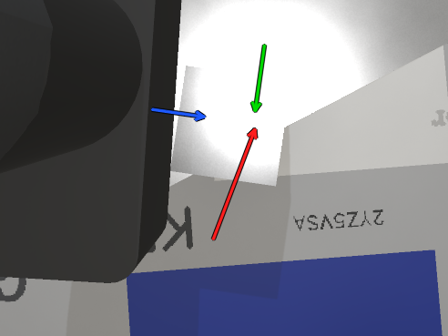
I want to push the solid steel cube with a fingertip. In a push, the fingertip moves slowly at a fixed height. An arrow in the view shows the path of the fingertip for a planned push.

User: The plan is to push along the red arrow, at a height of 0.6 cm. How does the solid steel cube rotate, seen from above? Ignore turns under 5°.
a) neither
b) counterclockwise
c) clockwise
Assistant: b
